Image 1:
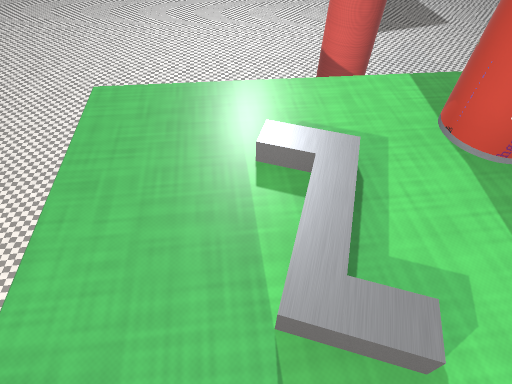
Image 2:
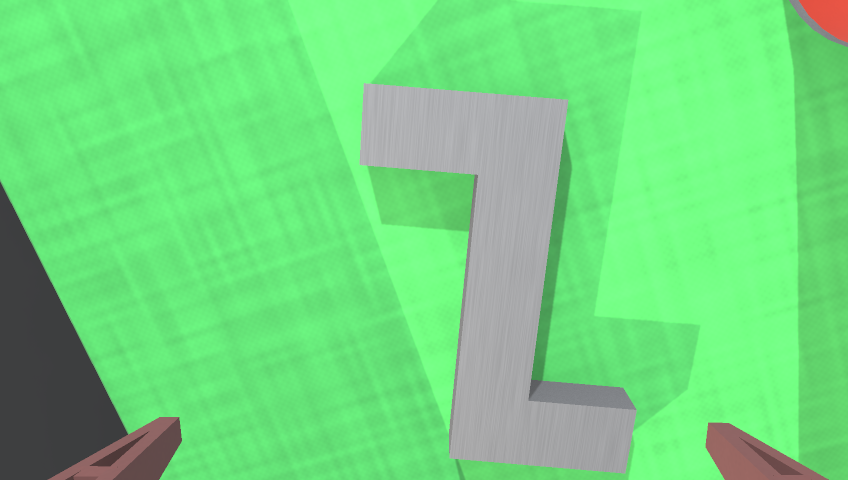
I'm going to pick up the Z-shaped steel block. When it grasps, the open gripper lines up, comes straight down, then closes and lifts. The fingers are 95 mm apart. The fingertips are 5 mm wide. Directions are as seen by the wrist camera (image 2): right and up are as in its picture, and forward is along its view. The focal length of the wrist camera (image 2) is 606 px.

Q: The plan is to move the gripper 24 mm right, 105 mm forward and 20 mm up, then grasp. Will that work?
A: Yes

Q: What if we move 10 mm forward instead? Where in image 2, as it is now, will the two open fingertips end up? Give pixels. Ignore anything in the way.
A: (201, 412) and (682, 417)

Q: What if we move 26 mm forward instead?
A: (226, 393) and (652, 397)

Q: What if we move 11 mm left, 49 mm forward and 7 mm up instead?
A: (213, 344) and (575, 347)

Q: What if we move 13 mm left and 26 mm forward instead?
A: (170, 393) and (594, 396)

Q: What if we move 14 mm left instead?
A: (102, 429) and (626, 434)
